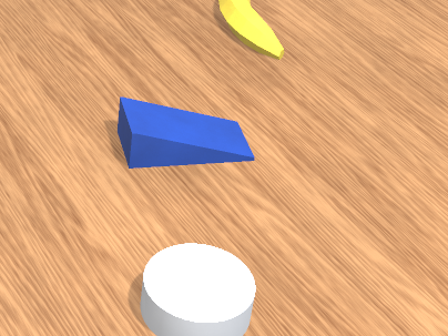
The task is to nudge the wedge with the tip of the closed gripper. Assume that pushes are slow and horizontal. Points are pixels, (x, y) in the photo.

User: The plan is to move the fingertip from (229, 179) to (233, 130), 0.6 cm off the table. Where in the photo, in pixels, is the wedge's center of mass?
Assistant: (169, 135)

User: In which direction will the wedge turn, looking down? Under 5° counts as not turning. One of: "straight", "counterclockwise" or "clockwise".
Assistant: counterclockwise
